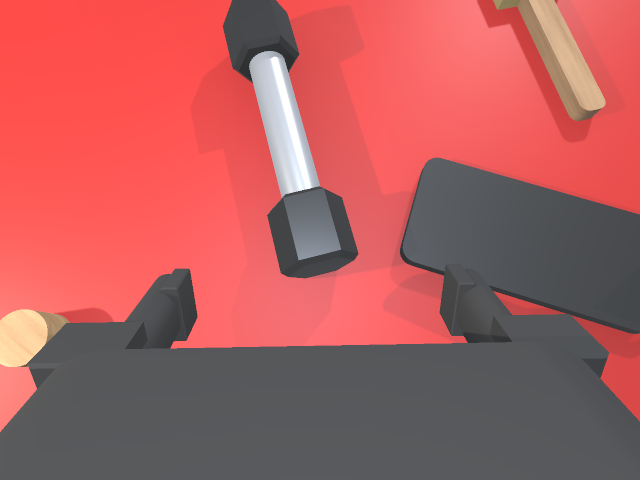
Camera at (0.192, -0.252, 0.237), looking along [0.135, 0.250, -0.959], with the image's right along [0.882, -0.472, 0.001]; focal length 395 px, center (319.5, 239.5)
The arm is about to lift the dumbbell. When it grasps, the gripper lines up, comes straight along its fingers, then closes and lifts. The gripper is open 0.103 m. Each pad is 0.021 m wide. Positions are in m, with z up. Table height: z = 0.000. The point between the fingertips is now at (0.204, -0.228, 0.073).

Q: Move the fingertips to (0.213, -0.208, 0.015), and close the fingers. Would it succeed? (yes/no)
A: no

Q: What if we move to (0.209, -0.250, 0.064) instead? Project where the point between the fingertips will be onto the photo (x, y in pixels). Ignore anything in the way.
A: (352, 334)

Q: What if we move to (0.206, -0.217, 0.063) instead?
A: (309, 271)

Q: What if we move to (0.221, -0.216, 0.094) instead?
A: (342, 233)

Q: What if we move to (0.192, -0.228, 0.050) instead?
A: (295, 311)

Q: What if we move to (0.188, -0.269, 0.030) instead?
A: (330, 393)

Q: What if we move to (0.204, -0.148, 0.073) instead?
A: (237, 140)

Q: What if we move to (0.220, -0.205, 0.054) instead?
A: (325, 239)
